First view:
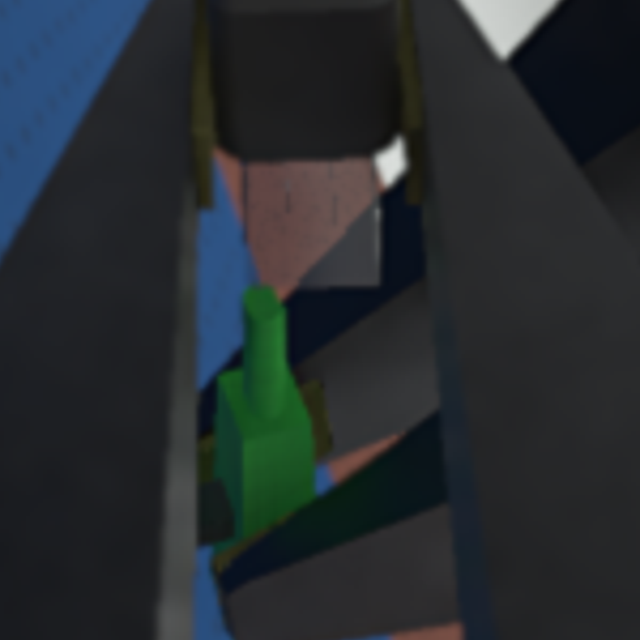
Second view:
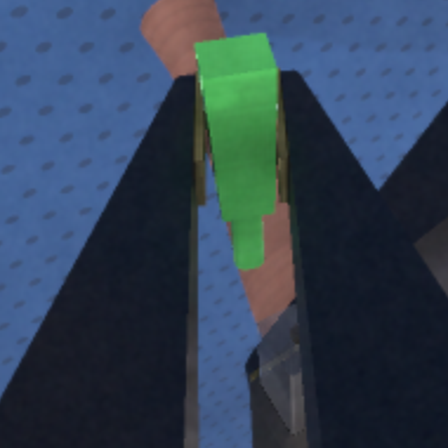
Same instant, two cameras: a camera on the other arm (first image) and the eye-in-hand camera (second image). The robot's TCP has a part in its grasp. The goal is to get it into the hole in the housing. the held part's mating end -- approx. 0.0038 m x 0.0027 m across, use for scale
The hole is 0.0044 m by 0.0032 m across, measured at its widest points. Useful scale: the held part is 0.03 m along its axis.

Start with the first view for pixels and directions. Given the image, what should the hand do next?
Twist the part 18° anticlockwise, as seen from its tail end. Shift the part 4 mm to the right and 6 mm toward the viewer. Then push it straight in.

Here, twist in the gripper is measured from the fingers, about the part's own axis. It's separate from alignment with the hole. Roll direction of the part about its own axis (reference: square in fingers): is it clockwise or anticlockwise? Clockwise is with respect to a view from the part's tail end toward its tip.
anticlockwise
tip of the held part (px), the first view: (262, 301)
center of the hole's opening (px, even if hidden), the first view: (311, 230)
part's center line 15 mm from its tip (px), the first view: (265, 459)
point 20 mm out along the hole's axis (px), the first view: (320, 456)
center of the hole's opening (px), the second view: (306, 332)
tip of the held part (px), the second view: (249, 260)
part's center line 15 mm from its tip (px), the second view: (242, 162)
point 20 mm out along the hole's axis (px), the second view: (302, 208)
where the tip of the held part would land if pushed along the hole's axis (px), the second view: (253, 329)
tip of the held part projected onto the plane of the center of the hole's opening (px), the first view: (255, 173)

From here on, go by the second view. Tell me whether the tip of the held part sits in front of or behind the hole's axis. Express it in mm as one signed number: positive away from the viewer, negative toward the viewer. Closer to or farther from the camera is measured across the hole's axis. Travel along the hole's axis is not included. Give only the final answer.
+1

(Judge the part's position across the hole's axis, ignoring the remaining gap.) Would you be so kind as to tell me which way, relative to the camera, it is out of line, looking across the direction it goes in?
Away from the camera
